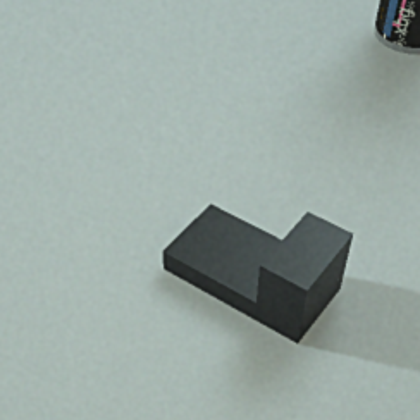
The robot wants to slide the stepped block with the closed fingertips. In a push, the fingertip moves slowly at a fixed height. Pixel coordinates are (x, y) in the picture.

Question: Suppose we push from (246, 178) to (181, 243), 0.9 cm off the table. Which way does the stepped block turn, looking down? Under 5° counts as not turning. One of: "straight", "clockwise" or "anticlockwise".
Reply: anticlockwise
